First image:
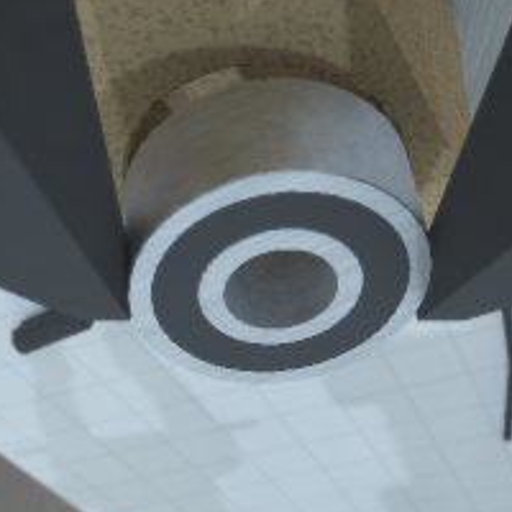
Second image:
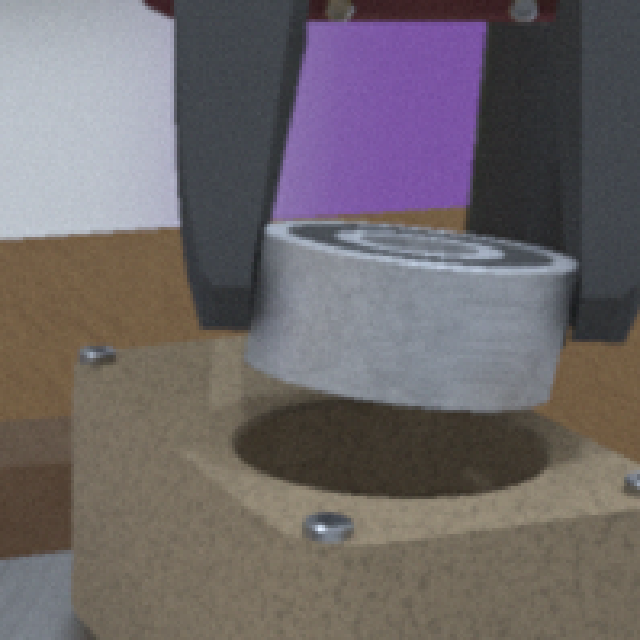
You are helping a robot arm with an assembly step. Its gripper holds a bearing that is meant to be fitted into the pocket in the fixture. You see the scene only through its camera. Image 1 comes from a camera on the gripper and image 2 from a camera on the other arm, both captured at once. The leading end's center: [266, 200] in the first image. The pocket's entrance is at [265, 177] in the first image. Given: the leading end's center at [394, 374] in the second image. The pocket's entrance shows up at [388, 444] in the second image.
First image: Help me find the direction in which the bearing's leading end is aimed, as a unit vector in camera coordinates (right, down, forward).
[-0.09, -0.83, 0.54]

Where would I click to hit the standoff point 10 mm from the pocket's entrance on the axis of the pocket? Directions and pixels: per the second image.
[395, 379]

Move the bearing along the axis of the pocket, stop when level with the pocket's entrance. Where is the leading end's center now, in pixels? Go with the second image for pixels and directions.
[388, 434]

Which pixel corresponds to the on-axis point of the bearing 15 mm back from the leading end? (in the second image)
[414, 272]

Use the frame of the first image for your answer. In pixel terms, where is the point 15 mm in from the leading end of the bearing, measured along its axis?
[277, 271]

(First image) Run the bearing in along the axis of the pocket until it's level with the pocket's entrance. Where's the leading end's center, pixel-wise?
[265, 156]

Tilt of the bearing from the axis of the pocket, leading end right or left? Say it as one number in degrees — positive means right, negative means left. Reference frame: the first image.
-6

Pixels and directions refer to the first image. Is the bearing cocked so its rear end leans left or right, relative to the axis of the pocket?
Right

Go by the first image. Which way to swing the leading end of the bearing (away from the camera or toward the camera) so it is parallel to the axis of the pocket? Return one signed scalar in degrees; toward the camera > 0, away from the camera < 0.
6

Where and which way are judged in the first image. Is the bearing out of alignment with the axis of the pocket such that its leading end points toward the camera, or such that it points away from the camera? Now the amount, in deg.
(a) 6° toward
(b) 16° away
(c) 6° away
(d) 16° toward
c

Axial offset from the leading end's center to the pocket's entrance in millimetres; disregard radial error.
9.3 mm

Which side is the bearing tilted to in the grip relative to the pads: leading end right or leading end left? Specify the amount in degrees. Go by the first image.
Left, 5°

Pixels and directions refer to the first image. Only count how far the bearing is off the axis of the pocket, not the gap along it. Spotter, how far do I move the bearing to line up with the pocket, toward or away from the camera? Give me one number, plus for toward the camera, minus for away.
-4.9 mm

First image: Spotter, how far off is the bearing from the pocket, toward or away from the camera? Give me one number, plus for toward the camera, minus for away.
+4.9 mm

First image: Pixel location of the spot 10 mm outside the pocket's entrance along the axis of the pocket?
[266, 225]
